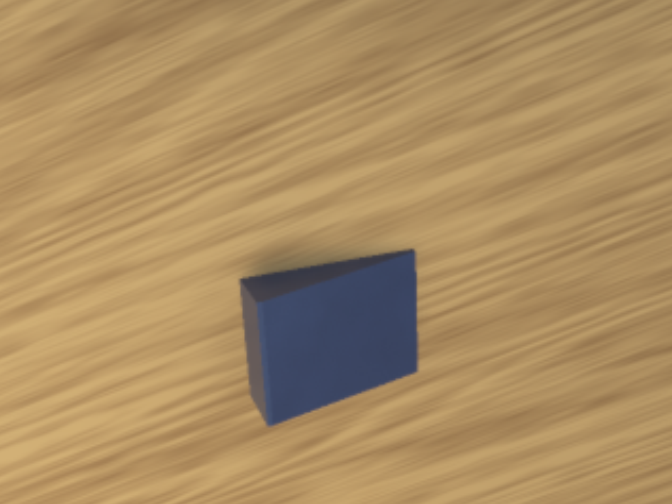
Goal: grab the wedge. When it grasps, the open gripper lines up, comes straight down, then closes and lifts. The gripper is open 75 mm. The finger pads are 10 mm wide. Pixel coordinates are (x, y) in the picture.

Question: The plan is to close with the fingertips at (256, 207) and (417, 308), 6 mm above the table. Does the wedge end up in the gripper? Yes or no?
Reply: No
